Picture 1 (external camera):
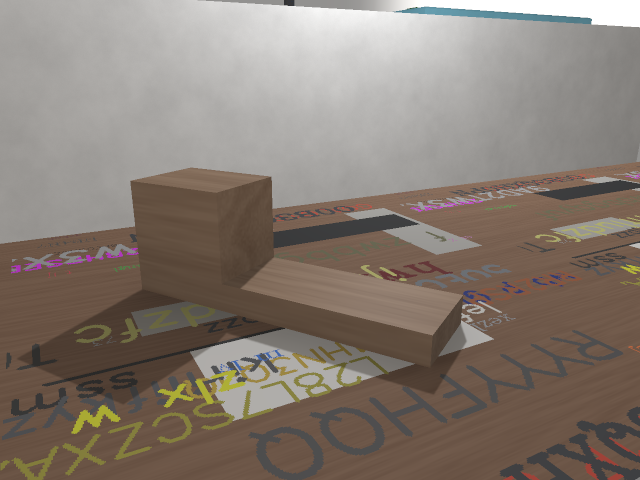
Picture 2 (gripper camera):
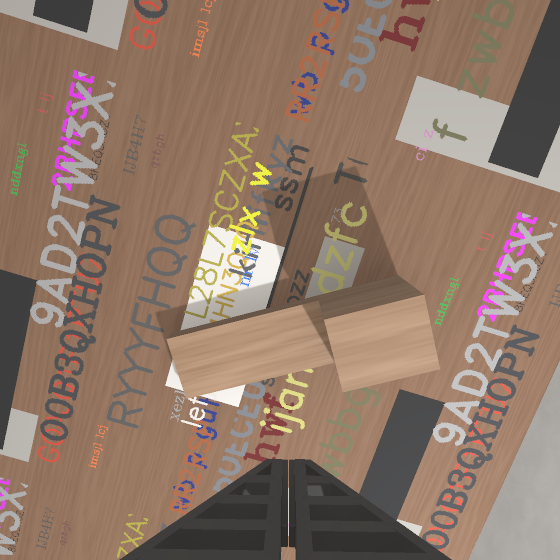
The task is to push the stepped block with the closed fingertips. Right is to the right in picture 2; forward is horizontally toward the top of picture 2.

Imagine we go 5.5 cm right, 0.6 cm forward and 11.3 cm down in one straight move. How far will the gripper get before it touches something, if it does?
About 11.4 cm
